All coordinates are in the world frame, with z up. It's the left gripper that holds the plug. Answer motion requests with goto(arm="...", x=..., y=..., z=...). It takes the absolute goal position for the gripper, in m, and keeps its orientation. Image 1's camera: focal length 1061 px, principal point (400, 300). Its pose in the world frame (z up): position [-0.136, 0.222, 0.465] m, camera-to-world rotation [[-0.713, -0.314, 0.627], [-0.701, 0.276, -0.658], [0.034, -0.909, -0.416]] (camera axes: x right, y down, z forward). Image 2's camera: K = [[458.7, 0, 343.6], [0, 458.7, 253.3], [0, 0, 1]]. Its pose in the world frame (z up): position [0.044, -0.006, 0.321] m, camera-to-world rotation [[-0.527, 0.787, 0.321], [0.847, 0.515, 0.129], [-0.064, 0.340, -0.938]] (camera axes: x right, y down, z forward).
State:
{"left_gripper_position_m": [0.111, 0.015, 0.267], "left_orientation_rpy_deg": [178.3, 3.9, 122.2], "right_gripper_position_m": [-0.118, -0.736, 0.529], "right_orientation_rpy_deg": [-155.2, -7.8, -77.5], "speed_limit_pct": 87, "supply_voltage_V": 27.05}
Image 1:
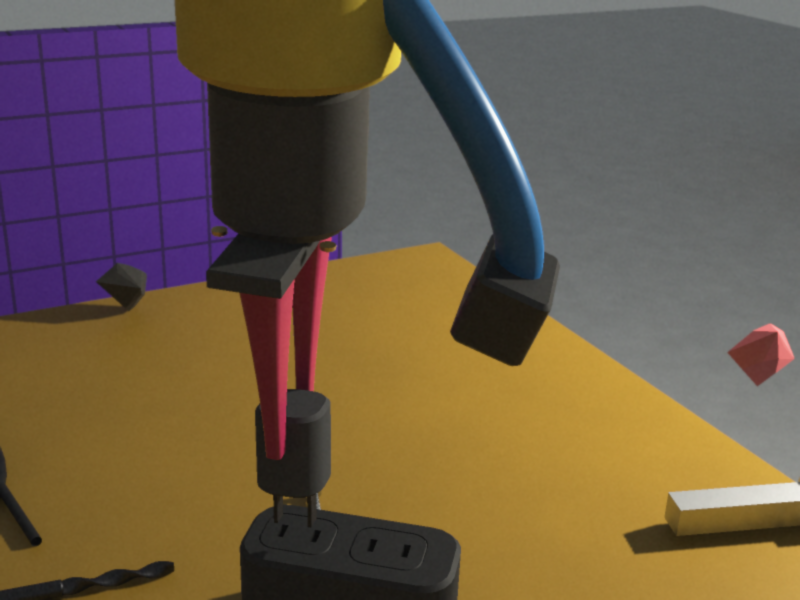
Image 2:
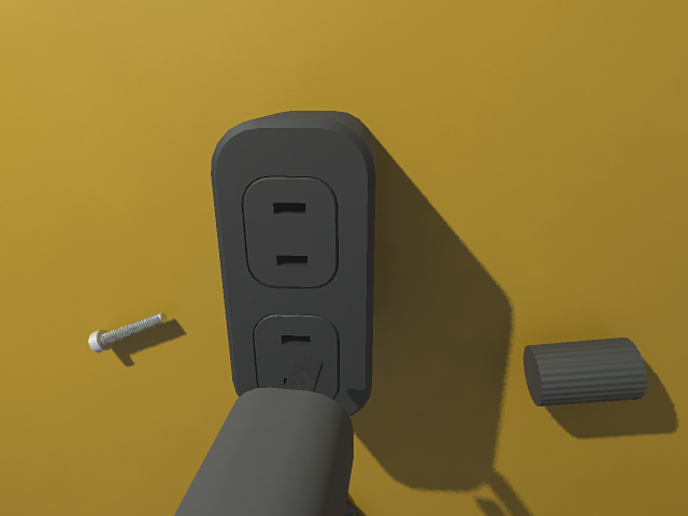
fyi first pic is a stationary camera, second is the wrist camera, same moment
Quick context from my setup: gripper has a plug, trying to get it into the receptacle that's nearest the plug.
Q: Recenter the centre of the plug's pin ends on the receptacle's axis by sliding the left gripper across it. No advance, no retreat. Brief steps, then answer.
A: Now at [0.111, 0.015, 0.267]
Move by [0.003, -0.004, 0.000]
x: 0.111 + 0.003 = 0.114
y: 0.015 - 0.004 = 0.011
z: 0.267 + 0.000 = 0.267
Answer: goto(arm="left", x=0.114, y=0.011, z=0.267)
